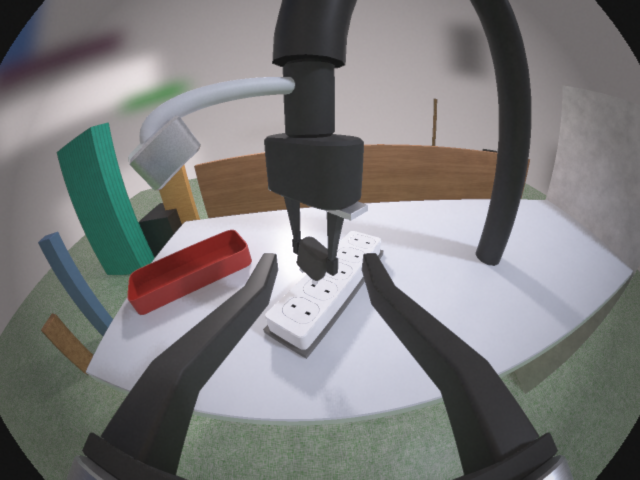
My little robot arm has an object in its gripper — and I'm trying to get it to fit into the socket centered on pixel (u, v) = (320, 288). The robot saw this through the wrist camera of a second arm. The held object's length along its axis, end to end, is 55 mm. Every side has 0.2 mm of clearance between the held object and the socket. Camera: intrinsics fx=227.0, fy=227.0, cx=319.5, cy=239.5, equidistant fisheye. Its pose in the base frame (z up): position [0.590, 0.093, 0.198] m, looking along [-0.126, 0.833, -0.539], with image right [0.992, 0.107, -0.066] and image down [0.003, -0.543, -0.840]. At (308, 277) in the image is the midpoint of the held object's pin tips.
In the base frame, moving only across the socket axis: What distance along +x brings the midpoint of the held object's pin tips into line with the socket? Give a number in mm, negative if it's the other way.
10.7

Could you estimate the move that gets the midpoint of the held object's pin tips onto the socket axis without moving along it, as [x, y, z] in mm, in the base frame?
[10.7, 14.7, 0.0]

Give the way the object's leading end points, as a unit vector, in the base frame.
[-0.28, 0.22, -0.94]

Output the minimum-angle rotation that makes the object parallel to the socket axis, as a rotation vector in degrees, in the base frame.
[-13, -16, 0]

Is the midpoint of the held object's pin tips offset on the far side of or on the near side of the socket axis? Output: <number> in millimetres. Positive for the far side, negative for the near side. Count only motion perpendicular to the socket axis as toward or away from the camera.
-12.2

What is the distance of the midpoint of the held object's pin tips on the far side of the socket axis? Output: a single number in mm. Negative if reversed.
-12.2

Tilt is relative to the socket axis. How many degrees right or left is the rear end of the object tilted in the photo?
13° right.

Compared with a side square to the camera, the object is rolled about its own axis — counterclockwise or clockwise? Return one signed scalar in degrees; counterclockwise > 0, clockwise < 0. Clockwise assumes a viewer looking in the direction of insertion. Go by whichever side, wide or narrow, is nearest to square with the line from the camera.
-33

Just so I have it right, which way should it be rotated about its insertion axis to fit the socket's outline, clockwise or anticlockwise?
Anticlockwise

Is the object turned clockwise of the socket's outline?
Yes.

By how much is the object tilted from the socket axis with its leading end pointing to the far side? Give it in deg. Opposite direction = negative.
16

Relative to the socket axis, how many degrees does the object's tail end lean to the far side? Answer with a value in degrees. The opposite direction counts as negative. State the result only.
-16

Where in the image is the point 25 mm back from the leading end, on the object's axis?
(311, 264)

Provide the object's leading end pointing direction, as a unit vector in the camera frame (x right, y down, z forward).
[-0.19, 0.67, 0.72]

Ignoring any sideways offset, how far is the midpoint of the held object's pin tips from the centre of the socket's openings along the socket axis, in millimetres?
33.3 mm

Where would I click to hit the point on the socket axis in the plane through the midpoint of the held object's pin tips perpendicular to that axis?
(318, 269)

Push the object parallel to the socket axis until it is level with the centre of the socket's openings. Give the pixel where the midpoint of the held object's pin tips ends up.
(310, 296)
